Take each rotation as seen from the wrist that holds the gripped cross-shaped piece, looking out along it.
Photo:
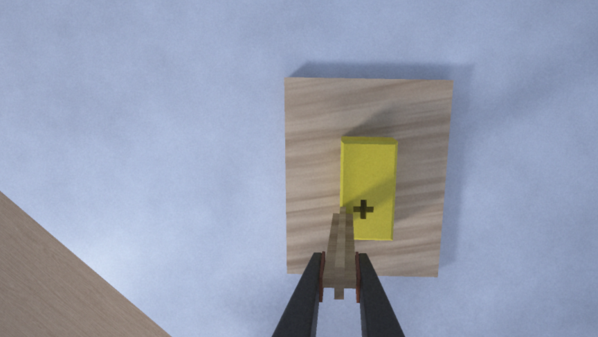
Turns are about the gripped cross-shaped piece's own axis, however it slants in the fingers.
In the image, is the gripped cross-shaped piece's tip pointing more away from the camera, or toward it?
Away
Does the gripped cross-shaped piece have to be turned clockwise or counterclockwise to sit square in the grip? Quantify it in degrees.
0 deg
